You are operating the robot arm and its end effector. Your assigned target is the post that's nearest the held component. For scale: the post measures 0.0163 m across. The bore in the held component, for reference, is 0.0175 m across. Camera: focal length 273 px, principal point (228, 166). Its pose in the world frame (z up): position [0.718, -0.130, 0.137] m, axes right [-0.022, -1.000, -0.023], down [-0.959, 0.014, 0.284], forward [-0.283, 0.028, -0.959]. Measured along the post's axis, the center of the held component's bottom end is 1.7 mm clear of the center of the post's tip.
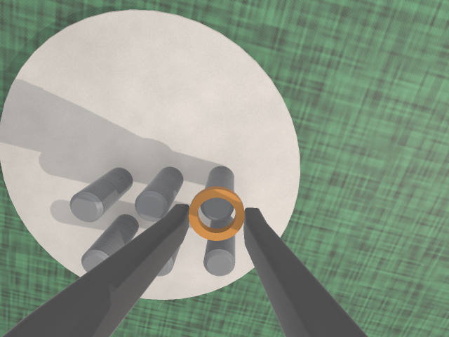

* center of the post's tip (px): (216, 207)
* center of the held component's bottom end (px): (216, 211)
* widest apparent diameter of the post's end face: 26 px
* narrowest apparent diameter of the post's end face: 24 px
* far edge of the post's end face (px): (215, 219)
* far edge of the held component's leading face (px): (213, 235)
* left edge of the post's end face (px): (204, 205)
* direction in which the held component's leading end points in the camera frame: [-0.02, -0.27, 0.96]
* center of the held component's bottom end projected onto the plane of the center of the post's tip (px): (217, 210)
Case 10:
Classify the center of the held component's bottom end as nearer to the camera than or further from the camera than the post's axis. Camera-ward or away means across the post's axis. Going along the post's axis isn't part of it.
further
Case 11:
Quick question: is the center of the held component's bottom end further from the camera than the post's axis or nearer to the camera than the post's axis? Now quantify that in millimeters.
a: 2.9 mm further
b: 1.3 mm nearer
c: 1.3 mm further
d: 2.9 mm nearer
c
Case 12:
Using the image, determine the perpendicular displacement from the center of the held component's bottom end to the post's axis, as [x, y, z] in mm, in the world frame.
[1.3, 0.0, 0.0]
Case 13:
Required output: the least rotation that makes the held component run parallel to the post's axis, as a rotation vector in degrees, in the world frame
[-3, -1, 0]
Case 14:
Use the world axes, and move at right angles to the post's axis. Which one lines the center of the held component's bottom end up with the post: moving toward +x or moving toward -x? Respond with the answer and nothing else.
+x
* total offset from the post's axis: 1.3 mm
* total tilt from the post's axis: 2.9°
